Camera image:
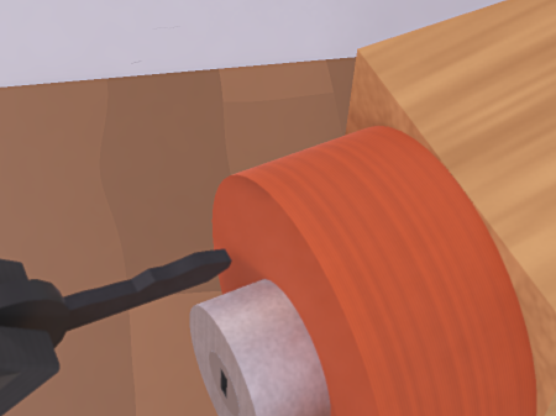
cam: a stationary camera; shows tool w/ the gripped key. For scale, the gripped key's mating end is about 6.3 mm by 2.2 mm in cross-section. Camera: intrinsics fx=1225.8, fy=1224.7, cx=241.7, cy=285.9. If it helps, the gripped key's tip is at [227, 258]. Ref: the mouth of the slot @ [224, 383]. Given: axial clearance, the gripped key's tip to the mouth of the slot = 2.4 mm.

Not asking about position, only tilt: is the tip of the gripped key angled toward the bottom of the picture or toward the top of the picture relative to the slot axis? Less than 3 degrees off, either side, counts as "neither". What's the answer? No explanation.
neither
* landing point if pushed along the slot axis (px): [242, 252]
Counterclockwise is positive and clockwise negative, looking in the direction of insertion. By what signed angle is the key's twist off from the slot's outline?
-9°
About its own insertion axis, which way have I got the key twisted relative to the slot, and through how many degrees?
Clockwise, through 9 degrees.
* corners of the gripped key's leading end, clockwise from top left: [224, 248], [232, 260], [229, 267], [222, 255]
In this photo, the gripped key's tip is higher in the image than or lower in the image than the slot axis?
higher
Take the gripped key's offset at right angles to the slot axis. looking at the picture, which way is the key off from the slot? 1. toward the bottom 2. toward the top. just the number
2
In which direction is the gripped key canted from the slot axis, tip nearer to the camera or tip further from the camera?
further
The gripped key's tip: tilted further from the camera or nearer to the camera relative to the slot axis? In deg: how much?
10 degrees further
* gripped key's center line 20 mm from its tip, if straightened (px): [96, 306]
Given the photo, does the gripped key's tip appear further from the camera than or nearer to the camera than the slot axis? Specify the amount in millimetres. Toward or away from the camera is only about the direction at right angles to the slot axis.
39.8 mm nearer
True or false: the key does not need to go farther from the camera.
False
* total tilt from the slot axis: 10 degrees
